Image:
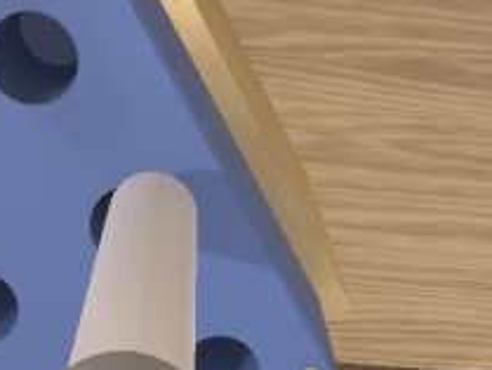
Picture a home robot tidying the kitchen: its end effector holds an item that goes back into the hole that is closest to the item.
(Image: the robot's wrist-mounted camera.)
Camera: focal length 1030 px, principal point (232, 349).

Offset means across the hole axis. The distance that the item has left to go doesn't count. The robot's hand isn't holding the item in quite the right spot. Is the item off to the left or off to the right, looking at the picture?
It's off to the right.
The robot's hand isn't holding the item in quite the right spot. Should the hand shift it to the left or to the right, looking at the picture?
It should shift it to the left.
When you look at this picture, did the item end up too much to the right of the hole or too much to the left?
right
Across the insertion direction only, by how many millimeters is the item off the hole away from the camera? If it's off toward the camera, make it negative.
-8 mm
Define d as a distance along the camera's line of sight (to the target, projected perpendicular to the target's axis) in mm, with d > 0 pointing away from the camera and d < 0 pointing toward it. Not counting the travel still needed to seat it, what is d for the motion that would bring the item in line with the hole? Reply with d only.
8
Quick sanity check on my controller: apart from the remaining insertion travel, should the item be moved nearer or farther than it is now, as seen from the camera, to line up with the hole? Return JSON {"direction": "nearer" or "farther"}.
{"direction": "farther"}
